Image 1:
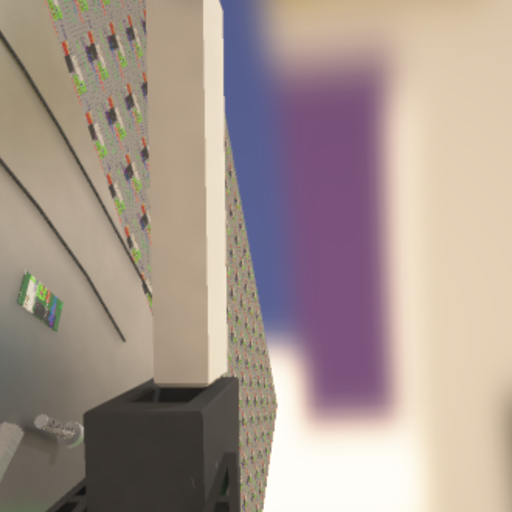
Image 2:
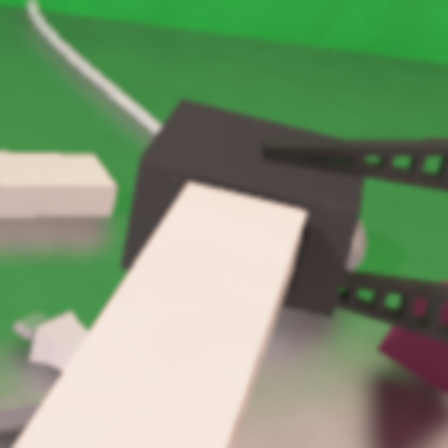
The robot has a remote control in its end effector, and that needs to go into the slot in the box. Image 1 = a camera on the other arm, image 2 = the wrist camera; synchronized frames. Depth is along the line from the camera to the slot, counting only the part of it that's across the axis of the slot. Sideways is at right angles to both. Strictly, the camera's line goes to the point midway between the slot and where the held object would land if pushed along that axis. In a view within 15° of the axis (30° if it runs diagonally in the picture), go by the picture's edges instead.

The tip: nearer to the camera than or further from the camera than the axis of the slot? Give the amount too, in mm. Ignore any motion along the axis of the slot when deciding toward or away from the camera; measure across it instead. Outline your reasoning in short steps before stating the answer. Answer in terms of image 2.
Image 2: tip at [242, 223], slot at [239, 242]
Image 1: tip at [194, 380], slot at [172, 391]
Let g be the gap along the axis, d the offset away from image 2's camera, and s the offset to the right in image 2
s ≈ -1.1 mm
In image 2 it looks -5.2 mm out along the axis: 0.42 g + 0.91 d = -5.2
In image 1 it looks 3.3 mm out along the axis: 0.98 g + 0.07 d - 0.17 s = 3.3
Solving: g = 3.7 mm, d = -7.4 mm
So: 7.4 mm nearer
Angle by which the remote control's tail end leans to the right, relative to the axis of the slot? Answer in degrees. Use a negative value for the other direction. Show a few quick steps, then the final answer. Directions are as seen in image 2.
Tip at [242, 223]
50 mm back along its center line: [204, 304]
If it were straight, that would be at [212, 305]
The difference has a component of 7.8 px to the left
At about 4.34 px/mm, that's 7.8 / 4.34 = 1.8 mm
Its tail end leans asin(1.8 / 50) = 2° that way, so its tip points to the right
So: -2
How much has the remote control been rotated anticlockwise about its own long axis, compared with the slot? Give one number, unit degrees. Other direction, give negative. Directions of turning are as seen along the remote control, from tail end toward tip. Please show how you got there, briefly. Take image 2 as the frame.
Across its tip, its midline runs from [189, 210] to [294, 236]
Matched to the slot, that would run from [189, 210] to [294, 237]
So it's rolled about 0°
So: 0
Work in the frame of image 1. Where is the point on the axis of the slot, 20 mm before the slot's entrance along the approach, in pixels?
[170, 334]
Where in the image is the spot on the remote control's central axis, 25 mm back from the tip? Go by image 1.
[192, 308]
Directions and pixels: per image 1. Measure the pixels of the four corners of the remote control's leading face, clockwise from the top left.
[160, 387], [184, 375], [223, 375], [205, 386]
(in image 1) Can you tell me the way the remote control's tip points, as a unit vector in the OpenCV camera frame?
[0.00, 1.00, 0.06]
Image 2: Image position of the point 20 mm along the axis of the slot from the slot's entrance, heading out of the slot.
[229, 273]
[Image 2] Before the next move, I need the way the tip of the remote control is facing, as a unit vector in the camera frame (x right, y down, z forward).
[0.03, -0.38, 0.93]
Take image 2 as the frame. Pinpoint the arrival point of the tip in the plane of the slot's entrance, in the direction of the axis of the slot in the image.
[244, 218]
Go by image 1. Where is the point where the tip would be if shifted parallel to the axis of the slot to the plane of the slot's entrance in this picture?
[194, 391]
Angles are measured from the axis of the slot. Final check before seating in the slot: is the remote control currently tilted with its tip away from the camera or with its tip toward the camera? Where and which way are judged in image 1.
It is tilted with its tip 2° toward the camera.
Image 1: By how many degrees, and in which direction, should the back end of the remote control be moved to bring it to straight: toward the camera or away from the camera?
2°, toward the camera
